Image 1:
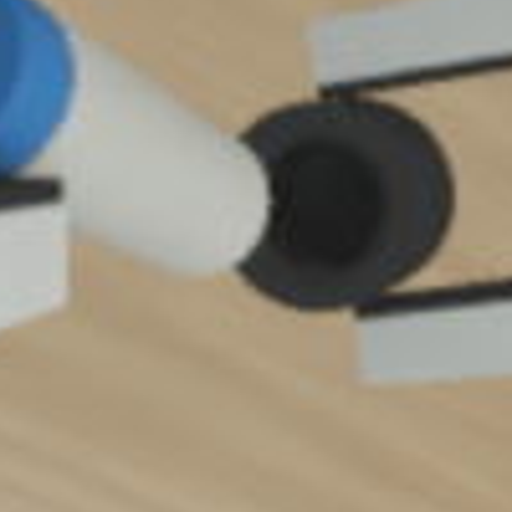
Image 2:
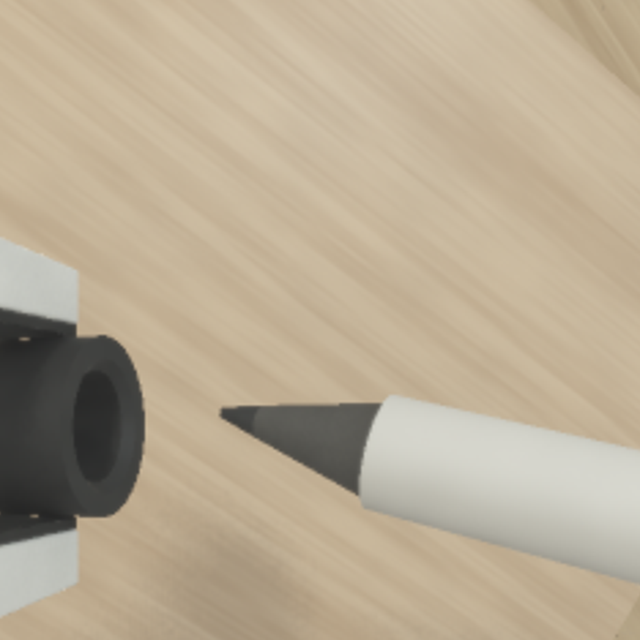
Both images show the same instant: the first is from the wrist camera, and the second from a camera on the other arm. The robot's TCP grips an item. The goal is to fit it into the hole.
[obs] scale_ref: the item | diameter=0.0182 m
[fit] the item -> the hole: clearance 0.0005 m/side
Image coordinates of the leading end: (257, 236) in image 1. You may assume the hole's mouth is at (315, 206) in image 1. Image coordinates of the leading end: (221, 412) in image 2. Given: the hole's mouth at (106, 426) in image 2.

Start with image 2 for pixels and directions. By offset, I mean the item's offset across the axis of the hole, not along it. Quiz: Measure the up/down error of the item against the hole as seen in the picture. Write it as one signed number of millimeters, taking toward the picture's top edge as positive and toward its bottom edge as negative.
+2 mm

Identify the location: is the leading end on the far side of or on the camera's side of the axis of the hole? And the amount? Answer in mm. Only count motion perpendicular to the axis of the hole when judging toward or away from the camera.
Far side, 3 mm

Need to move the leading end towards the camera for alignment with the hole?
Yes

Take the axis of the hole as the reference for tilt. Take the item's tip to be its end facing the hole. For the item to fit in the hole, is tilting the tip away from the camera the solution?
No

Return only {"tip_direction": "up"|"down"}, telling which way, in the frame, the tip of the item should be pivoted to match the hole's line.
{"tip_direction": "down"}

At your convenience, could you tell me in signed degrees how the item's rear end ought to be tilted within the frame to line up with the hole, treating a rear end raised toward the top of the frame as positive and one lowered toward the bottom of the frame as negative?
+13°
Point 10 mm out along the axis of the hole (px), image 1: (297, 211)
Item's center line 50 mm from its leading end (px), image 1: (134, 168)
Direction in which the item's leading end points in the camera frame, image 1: [0.28, 0.26, 0.92]
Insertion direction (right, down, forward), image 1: [0.29, 0.03, 0.96]
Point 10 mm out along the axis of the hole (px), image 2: (160, 426)
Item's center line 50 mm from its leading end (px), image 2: (530, 489)
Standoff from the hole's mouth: 20 mm
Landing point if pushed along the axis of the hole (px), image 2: (115, 413)
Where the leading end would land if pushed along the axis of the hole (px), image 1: (295, 225)

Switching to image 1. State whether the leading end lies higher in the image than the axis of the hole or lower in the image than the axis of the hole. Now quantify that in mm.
Lower, 2 mm
